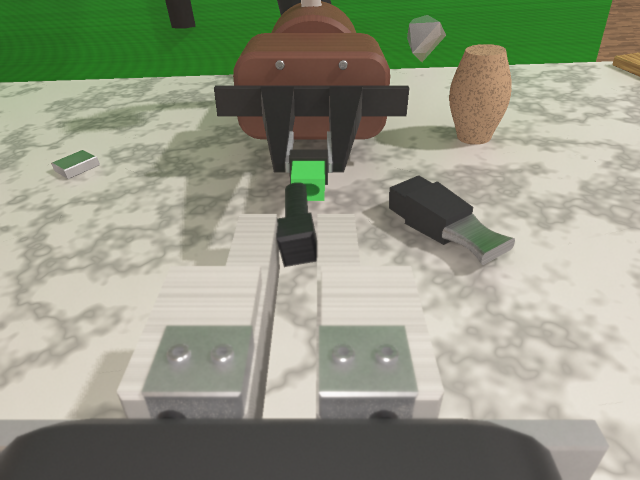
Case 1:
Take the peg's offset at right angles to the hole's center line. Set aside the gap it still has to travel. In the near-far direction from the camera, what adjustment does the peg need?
Move it farther from the camera.
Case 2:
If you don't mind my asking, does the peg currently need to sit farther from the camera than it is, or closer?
farther
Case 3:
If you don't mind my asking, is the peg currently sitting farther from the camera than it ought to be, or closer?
closer
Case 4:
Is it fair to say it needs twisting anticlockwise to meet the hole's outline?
No
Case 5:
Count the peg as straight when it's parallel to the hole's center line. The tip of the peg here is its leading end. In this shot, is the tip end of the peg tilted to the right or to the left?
It's tilted to the left.
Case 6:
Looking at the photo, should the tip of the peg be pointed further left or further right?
It should be pointed further right.
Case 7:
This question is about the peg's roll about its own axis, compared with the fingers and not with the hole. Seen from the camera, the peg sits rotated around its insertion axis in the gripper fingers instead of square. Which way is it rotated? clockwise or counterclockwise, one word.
counterclockwise
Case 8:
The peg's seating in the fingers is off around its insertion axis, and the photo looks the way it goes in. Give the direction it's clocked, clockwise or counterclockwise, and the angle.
counterclockwise, 10°
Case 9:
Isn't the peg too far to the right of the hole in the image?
No
